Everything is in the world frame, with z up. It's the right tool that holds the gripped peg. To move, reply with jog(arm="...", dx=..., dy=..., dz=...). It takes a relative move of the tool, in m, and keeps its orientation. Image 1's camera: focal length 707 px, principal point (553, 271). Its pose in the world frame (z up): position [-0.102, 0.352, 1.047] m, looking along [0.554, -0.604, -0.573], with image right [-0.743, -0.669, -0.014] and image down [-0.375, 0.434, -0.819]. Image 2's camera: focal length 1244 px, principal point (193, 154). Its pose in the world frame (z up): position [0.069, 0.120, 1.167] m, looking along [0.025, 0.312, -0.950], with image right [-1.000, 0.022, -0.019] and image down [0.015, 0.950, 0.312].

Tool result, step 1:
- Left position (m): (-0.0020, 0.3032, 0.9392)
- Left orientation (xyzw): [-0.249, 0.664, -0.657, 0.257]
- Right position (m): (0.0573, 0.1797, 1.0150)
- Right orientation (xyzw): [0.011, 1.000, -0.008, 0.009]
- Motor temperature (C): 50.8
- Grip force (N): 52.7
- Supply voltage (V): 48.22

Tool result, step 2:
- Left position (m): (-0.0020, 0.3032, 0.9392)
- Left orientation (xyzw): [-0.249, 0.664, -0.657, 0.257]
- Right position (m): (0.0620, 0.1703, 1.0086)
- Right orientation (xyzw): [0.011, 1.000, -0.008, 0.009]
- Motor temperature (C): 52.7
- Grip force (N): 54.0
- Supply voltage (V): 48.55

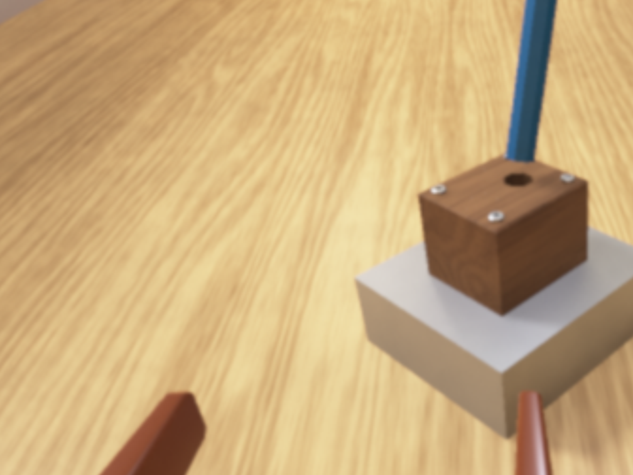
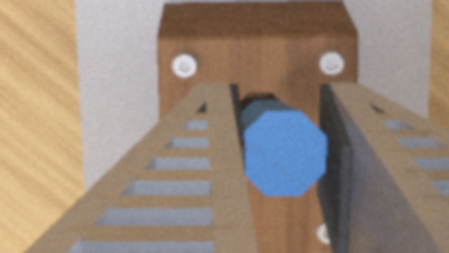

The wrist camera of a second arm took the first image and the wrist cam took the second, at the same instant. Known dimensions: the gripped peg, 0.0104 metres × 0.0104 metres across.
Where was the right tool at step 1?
(0.0573, 0.1797, 1.0150)
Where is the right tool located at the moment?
(0.0620, 0.1703, 1.0086)
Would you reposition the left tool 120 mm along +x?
jog(arm="left", dx=0.1200, dy=0.0000, dz=0.0000)
